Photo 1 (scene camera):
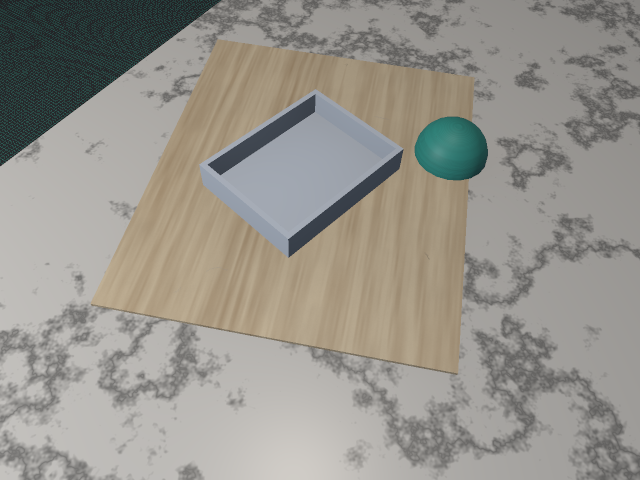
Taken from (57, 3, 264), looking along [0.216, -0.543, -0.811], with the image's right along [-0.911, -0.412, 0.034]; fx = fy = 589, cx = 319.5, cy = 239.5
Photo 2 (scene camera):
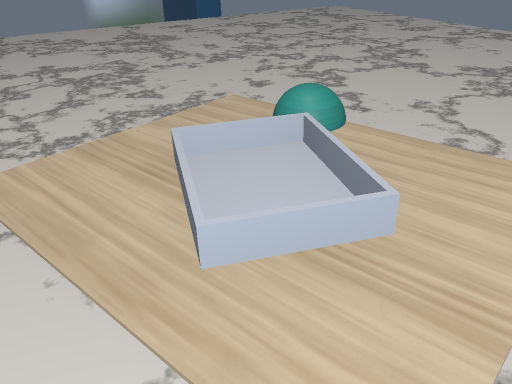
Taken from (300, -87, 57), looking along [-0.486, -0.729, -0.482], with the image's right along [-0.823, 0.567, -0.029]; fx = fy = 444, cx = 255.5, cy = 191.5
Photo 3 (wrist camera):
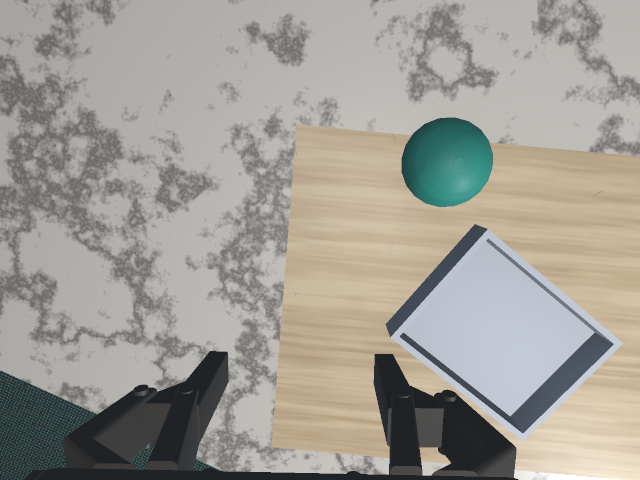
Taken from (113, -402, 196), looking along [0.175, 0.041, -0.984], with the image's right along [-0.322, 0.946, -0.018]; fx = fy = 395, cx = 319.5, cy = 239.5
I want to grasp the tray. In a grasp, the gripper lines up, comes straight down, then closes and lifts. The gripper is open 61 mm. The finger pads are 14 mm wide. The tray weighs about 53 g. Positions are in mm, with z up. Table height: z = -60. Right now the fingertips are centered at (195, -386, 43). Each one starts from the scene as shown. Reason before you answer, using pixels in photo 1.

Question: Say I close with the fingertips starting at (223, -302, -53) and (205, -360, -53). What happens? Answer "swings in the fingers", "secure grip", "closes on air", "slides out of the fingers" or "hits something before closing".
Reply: Open fingertips: (272, 115) and (324, 78)
Their height above the table: 7 mm
Way in: clear.
Between the pads: nothing. They close 5 mm to the side of it.
Answer: closes on air

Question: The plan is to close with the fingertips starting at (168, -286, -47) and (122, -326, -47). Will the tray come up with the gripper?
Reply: Open fingertips: (329, 145) and (406, 131)
Their height above the table: 13 mm
Way in: clear.
The fingers overlap it by 8 mm from their tips.
Width at the pads: 11 mm
Once gripped, the pads press on it head-on.
Weight: about 53 g
Center of mass: (303, 170), 58 mm horizontally from the middle of where it's gripped
The pads can hold that.
Answer: Yes.

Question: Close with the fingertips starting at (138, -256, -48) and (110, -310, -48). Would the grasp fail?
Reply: Open fingertips: (351, 188) and (413, 150)
Their height above the table: 12 mm
Way in: a finger hits the tray at (346, 187).
Answer: Yes

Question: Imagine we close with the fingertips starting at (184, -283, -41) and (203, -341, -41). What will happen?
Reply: Open fingertips: (308, 136) and (317, 82)
Their height above the table: 19 mm
Way in: clear.
The fingers overlap it by 3 mm from their tips.
Width at the pads: 13 mm
Once gripped, the pads press on it about 20° from head-on.
Weight: about 53 g
Center of mass: (303, 170), 67 mm horizontally from the middle of where it's gripped
The pads can hold that.
Answer: It's held firmly, and lifts cleanly.

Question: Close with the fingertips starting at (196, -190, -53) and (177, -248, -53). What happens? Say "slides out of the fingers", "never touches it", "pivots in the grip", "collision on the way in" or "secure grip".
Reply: Open fingertips: (232, 232) and (296, 183)
Their height above the table: 7 mm
Way in: clear.
The fingers overlap it by 14 mm from their tips.
Width at the pads: 3 mm
Once gripped, the pads press on it head-on.
Weight: about 53 g
Center of mass: (303, 170), 56 mm horizontally from the middle of where it's gripped
The pads can hold that.
Answer: secure grip
